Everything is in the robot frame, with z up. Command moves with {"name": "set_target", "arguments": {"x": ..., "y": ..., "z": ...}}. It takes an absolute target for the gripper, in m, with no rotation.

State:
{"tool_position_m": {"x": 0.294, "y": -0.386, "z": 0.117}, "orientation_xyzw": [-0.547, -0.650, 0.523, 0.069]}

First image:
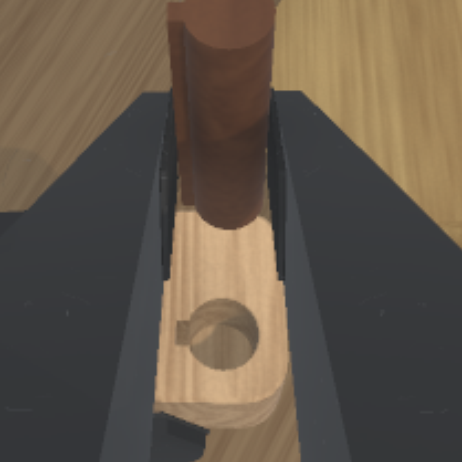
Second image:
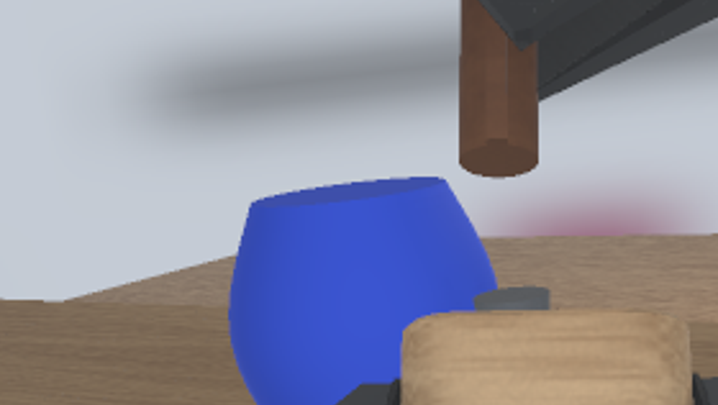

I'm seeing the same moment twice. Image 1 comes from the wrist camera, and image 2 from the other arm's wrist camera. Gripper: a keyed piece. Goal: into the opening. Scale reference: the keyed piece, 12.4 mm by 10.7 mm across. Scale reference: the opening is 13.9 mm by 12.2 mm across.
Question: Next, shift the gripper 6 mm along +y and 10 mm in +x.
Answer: {"name": "set_target", "arguments": {"x": 0.304, "y": -0.380, "z": 0.117}}
